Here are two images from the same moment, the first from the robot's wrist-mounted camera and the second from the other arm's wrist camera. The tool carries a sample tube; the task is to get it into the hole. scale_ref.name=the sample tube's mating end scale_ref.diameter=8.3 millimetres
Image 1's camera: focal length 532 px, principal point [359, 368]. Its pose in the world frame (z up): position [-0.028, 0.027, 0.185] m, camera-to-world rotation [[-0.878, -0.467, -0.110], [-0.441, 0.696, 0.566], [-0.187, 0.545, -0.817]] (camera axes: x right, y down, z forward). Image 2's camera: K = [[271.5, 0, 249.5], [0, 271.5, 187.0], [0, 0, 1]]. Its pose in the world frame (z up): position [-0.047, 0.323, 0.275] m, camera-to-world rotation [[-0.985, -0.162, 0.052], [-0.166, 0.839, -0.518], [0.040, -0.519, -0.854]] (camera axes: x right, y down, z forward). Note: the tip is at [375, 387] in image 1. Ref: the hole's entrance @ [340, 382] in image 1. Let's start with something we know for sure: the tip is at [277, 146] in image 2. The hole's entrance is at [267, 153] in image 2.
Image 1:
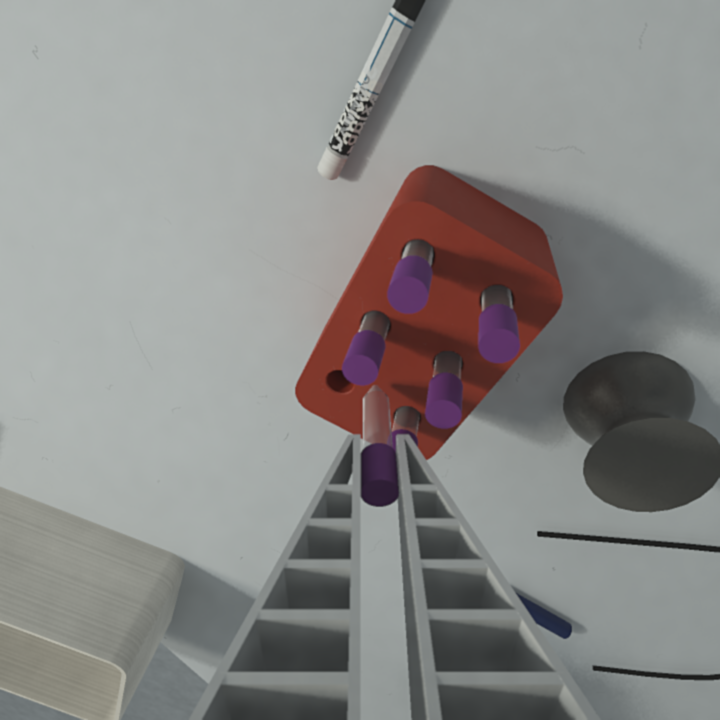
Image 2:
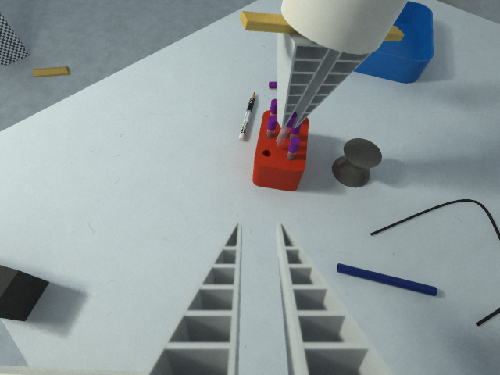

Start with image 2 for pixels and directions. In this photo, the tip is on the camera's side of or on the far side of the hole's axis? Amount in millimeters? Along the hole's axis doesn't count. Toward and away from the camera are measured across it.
8.2 mm to the far side
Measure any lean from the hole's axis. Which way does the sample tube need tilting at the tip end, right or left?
Right
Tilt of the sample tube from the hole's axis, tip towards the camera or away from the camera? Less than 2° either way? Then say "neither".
Towards
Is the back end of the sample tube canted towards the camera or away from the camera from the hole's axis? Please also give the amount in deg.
5° away
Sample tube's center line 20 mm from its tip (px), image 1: [377, 427]
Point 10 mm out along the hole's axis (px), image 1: [333, 399]
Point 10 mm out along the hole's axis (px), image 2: [268, 147]
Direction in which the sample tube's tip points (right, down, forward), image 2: [-0.22, 0.55, 0.80]
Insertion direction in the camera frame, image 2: [-0.04, 0.52, 0.85]
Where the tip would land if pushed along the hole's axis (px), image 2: [277, 148]
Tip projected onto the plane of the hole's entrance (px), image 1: [377, 380]
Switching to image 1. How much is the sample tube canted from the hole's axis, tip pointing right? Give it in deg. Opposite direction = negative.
-10
